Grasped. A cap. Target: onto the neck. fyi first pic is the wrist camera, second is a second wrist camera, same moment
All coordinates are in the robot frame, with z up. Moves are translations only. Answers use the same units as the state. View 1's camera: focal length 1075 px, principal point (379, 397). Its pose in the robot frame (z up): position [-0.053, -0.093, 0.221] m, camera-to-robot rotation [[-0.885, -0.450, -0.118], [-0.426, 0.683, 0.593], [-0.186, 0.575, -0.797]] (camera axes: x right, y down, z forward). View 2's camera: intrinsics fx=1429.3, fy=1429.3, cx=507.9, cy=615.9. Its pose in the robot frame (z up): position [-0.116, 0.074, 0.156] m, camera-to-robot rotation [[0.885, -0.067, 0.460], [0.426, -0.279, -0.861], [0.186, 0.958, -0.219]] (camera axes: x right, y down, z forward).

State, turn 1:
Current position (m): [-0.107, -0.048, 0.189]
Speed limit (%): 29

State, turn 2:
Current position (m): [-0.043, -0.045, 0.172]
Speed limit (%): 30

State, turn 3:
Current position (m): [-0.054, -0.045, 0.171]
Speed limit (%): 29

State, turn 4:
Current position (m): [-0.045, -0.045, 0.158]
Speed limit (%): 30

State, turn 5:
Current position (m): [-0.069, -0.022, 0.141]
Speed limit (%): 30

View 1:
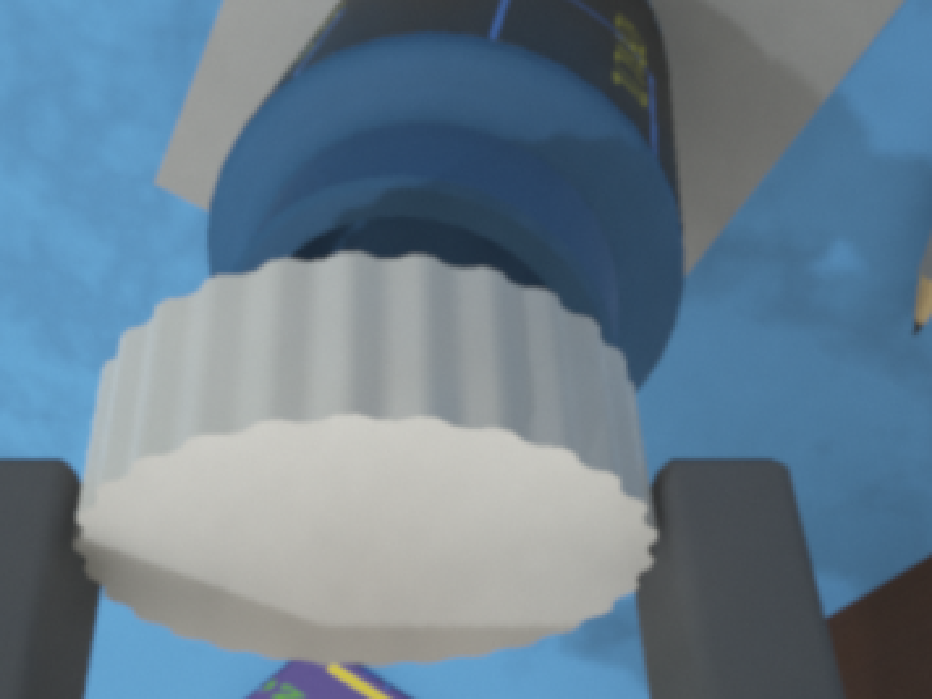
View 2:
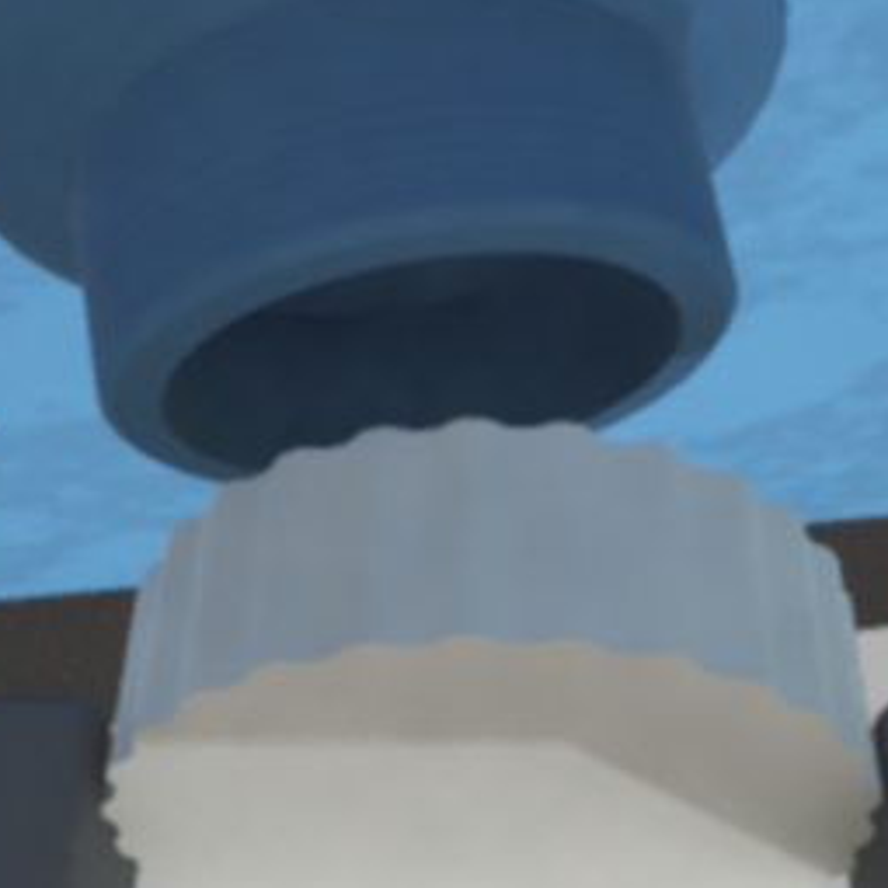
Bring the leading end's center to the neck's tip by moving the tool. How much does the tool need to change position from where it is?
[-0.004, 0.005, -0.021]
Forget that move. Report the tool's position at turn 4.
[-0.045, -0.045, 0.158]
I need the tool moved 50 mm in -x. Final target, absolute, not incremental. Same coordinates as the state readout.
[-0.119, -0.022, 0.141]
